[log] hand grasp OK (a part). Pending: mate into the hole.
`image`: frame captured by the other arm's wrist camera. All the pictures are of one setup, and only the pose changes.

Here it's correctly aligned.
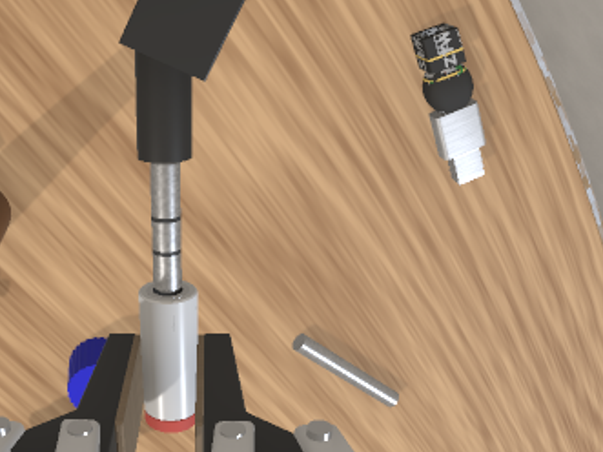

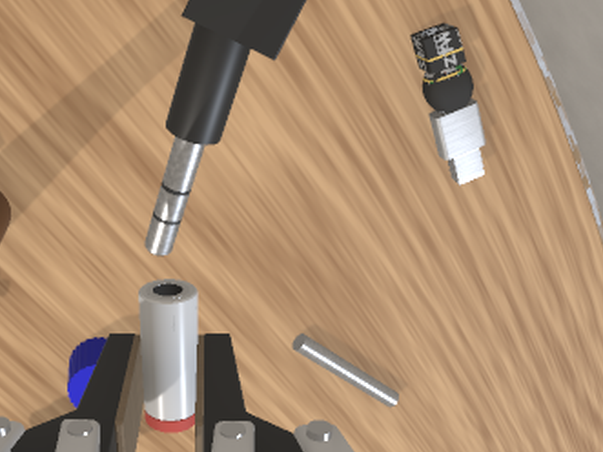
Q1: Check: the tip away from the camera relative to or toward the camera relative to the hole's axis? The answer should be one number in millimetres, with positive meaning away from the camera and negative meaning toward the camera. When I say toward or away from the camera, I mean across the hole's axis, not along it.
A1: 3.2

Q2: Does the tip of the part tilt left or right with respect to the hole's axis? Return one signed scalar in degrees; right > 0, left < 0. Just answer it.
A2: -15

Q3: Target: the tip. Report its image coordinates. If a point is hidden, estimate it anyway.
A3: [157, 249]

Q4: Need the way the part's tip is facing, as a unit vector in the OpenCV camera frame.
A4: [-0.28, 0.78, 0.56]

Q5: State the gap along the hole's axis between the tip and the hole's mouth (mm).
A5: 8.4 mm

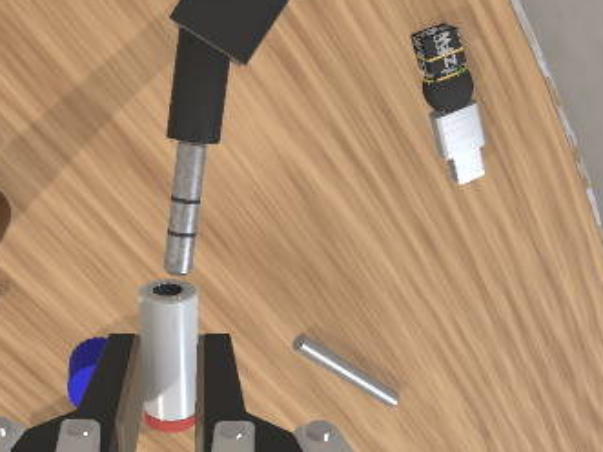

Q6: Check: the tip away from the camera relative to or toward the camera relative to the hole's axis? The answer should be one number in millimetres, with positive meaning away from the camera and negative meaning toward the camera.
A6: 1.9

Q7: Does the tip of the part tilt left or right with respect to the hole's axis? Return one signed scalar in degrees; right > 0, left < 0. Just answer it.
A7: -7

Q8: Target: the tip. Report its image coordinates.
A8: [177, 272]

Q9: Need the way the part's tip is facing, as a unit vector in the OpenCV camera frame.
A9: [-0.12, 0.95, 0.29]

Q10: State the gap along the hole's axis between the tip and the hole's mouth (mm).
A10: 3.3 mm

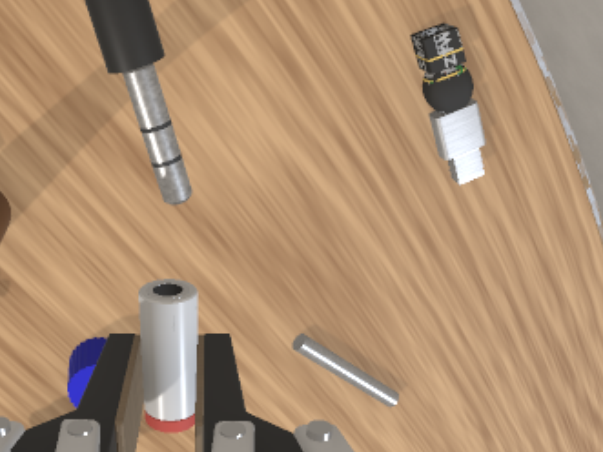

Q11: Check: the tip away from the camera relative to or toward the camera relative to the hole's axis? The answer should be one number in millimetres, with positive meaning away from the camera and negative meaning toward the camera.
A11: -2.5

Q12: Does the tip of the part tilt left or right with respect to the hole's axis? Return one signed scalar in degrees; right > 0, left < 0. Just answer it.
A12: 15

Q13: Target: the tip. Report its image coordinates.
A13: [179, 199]

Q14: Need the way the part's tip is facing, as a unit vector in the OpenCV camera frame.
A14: [0.26, 0.84, 0.48]

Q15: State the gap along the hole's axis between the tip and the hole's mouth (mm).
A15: 21.5 mm
